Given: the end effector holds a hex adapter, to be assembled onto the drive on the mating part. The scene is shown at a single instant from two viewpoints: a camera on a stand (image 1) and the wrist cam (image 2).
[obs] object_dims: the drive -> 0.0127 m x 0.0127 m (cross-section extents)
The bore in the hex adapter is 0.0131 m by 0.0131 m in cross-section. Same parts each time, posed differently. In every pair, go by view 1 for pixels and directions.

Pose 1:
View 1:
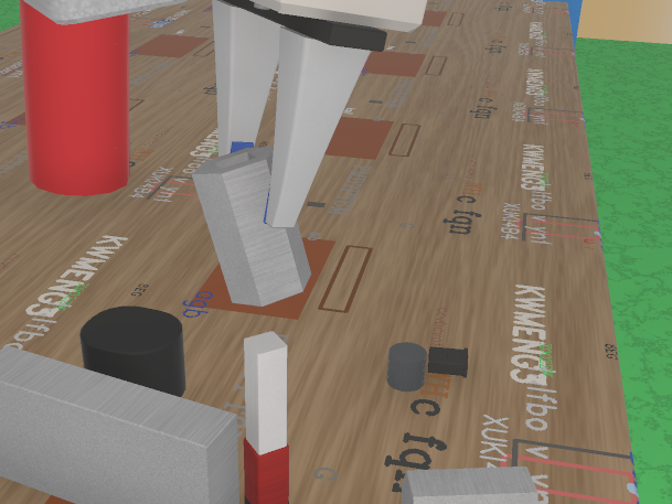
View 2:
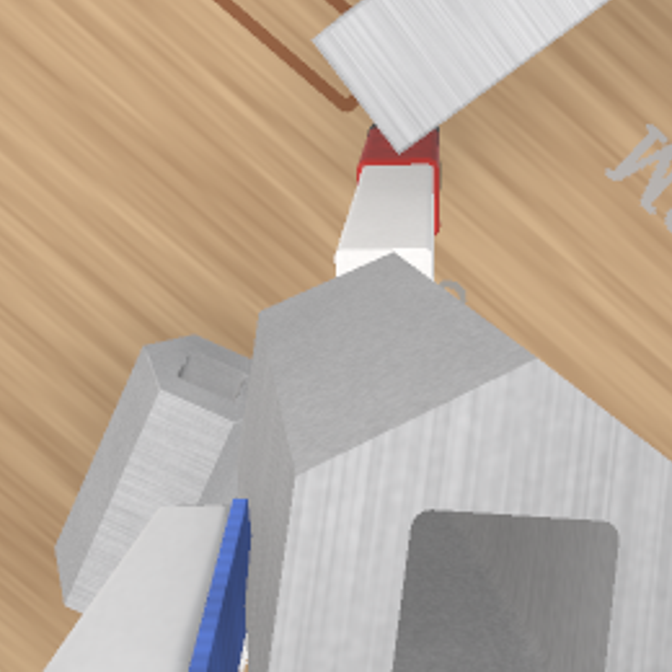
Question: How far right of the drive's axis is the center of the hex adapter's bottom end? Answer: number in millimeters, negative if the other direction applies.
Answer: +3
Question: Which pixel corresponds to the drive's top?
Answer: [265, 342]
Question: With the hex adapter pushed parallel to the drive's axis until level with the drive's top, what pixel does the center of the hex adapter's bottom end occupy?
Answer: [272, 340]
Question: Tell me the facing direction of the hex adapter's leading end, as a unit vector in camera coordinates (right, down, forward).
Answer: [0.24, 0.90, 0.37]

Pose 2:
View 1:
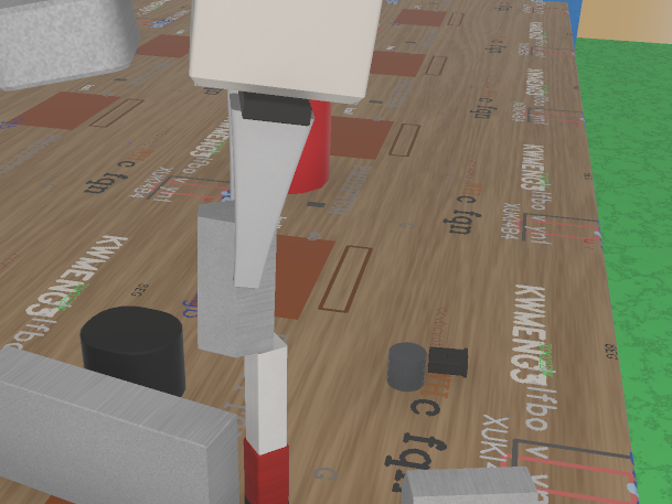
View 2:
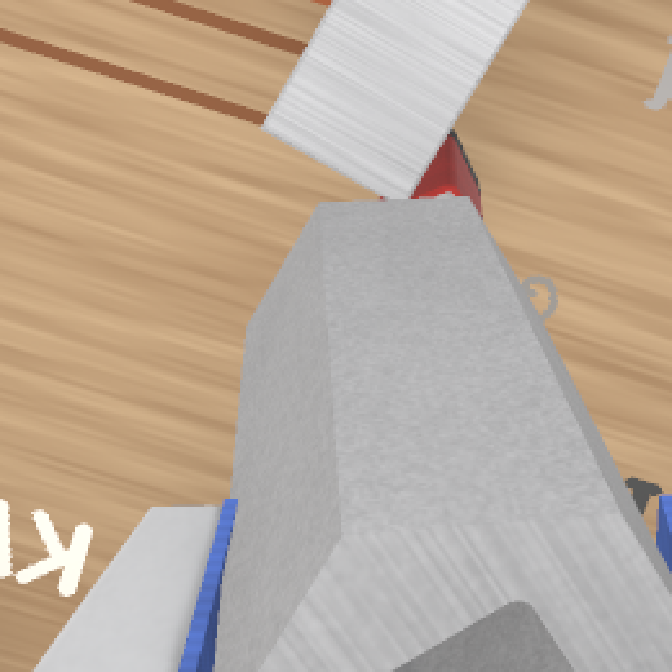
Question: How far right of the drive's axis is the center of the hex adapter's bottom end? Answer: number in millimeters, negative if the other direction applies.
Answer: -11
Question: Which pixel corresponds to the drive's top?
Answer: [265, 342]
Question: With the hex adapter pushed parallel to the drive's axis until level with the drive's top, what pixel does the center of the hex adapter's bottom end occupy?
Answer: [235, 349]
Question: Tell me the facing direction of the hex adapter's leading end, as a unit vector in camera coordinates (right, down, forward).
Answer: [-0.05, 0.94, 0.34]

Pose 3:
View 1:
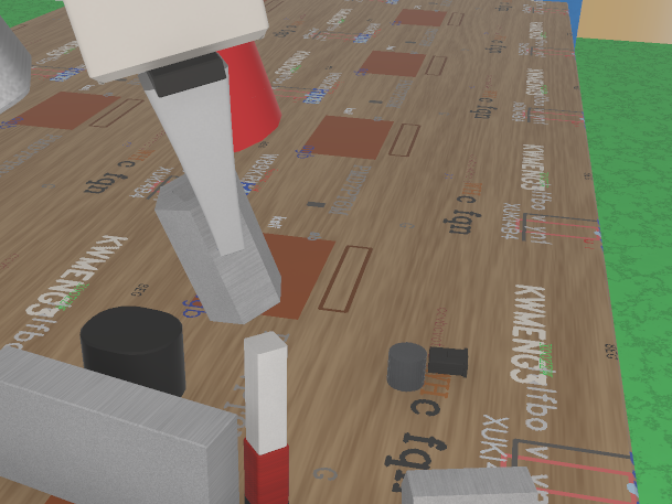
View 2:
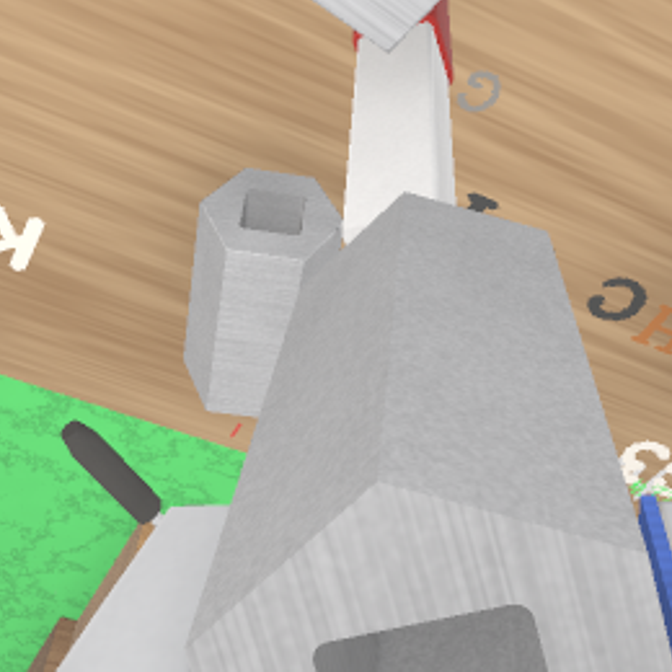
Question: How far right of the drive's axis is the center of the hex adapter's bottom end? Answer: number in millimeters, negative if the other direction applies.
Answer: -7
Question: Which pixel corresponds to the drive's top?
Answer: [265, 342]
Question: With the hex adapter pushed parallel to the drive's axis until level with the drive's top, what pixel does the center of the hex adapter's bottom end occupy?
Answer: [247, 338]
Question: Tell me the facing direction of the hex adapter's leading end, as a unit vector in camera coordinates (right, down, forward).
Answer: [0.31, 0.77, 0.56]

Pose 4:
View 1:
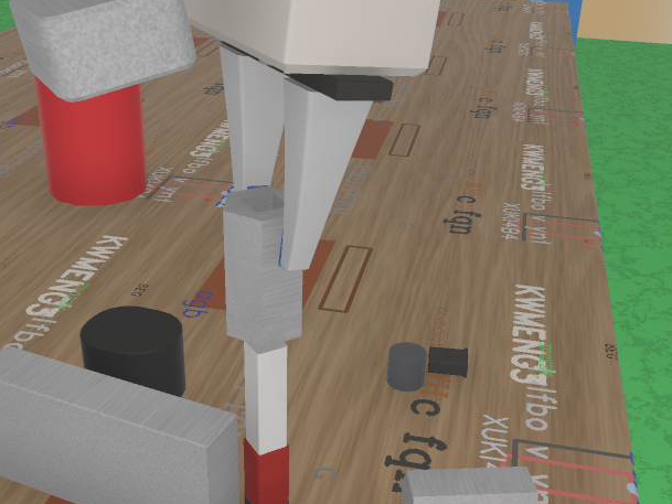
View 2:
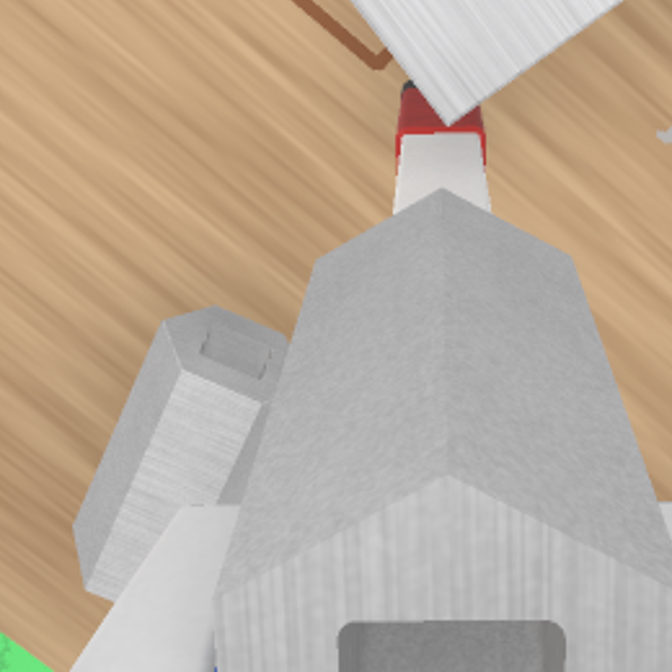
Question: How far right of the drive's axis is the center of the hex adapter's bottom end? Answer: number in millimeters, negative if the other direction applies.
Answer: 0
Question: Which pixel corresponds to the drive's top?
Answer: [265, 342]
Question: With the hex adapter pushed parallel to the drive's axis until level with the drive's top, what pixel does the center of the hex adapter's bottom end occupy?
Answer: [265, 342]
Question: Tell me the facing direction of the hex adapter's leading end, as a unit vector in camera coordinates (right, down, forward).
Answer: [-0.03, 0.88, 0.48]
